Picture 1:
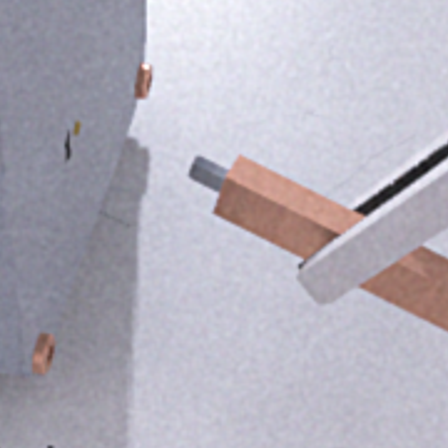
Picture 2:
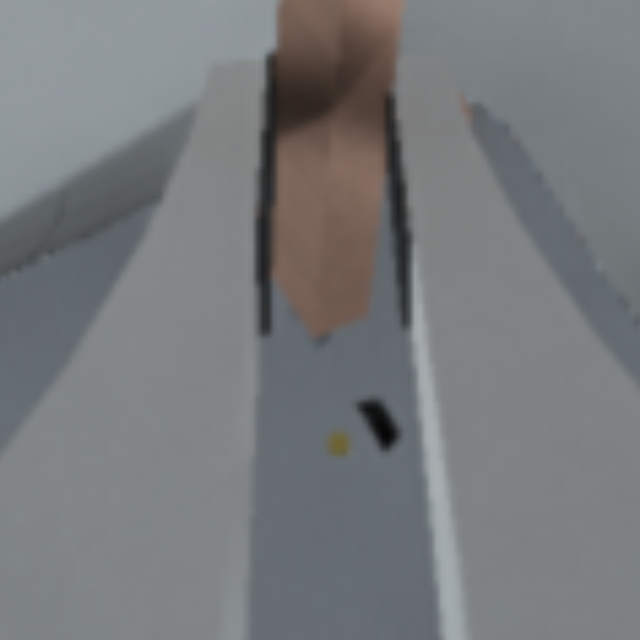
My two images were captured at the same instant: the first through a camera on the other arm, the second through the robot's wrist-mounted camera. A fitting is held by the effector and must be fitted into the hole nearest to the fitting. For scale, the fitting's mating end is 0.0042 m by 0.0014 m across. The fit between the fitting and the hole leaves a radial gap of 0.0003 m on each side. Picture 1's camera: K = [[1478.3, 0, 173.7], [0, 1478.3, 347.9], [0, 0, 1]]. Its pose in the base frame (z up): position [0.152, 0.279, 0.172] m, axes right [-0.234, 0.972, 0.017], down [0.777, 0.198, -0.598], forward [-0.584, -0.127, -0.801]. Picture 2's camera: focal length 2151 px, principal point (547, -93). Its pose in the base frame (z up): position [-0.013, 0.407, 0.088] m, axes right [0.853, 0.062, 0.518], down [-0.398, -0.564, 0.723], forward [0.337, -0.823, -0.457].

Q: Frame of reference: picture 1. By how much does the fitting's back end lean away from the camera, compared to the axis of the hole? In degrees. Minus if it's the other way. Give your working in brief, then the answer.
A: If it were straight, the fitting would be seen about 82° from end-on
It's seen about 83° from end-on
Its back end leans 83 - 82 = 1° farther from the camera, so its tip points closer to the camera
So: 1
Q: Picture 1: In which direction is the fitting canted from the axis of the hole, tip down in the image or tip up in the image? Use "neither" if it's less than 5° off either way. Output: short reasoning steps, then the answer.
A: Tip at (191, 166)
30 mm back along its center line: (390, 266)
If it were straight, that would be at (410, 207)
The difference has a component of 61.5 px down in the image
At about 7.52 px/mm, that's 61.5 / 7.52 = 8.2 mm
Its back end leans asin(8.2 / 30) = 16° that way, so its tip points up in the image
So: up
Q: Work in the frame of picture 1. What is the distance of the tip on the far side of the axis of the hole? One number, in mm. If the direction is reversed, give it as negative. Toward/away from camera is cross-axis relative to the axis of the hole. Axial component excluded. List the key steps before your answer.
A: Picture 1: tip at (191, 166), hole at (67, 148)
Picture 2: tip at (311, 332), hole at (380, 422)
Let g be the gap along the axis, d the offset away from picture 1's camera, and s the offset downward in picture 1
s ≈ -0.6 mm
In picture 1 it looks 16.9 mm out along the axis: 0.98 g + 0.22 d = 16.9
In picture 2 it looks -5.2 mm across the axis (right is positive): -0.95 d + 0.32 s = -5.2
Solving: g = 16.1 mm, d = 5.3 mm
So: 5.3
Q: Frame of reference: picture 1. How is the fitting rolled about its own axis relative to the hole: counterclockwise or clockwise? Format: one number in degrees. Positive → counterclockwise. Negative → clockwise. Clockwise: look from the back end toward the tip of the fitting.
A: 0
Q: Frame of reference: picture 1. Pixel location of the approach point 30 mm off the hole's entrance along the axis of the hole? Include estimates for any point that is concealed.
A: (288, 189)
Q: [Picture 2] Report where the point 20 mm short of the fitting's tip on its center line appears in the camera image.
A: (326, 154)
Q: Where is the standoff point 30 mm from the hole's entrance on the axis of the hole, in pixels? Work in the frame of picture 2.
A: (379, 267)
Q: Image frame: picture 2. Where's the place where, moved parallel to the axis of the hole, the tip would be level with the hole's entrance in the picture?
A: (316, 410)
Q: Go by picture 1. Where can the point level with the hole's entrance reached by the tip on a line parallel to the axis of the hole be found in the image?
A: (77, 145)
